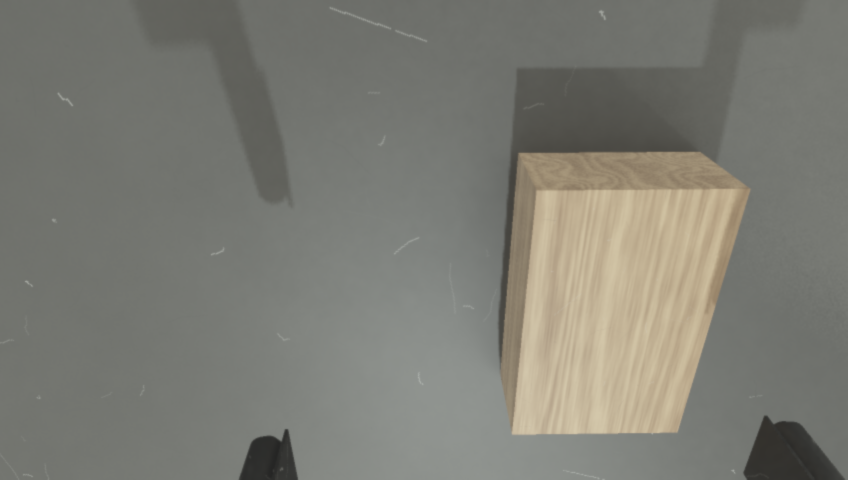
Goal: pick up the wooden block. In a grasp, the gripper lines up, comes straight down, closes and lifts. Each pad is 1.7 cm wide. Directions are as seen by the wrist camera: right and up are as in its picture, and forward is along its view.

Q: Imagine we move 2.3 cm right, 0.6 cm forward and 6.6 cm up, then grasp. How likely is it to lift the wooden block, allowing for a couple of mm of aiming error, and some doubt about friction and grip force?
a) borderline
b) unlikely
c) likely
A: b
